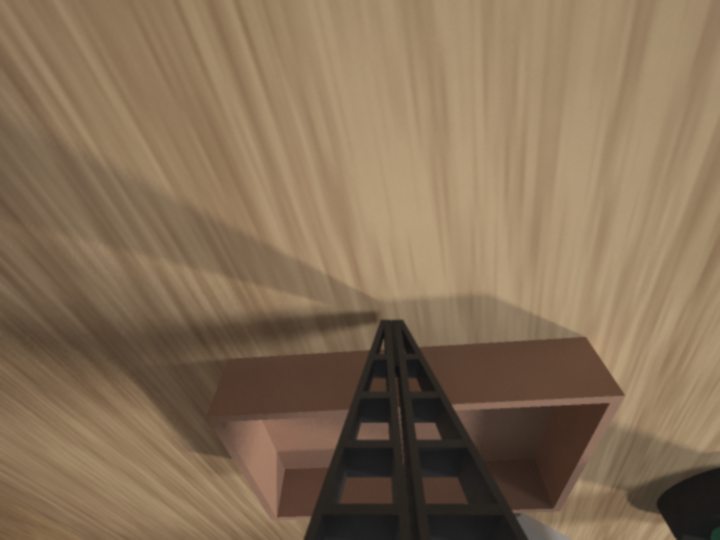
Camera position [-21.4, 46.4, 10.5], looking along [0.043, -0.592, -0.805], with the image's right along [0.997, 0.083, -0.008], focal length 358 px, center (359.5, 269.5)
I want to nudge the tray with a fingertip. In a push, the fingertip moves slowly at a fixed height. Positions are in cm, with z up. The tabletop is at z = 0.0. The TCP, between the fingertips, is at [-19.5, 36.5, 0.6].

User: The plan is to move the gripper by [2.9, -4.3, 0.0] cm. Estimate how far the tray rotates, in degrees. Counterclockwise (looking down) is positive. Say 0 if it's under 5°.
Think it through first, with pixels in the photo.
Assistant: The push goes from [391, 325] to [441, 394].
In the photo, it goes mostly down.
The center of mass is at [406, 430]. Projected to the push's height, it's at [405, 425].
The push's line passes right of the center of mass.
Pushing down, right of the center of mass, turns it clockwise.
Answer: -13

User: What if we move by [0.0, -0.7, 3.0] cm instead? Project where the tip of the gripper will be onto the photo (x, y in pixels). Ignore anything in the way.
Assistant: [394, 405]

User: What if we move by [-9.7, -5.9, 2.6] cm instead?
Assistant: [142, 455]

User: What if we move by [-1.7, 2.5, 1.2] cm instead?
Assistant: [350, 293]
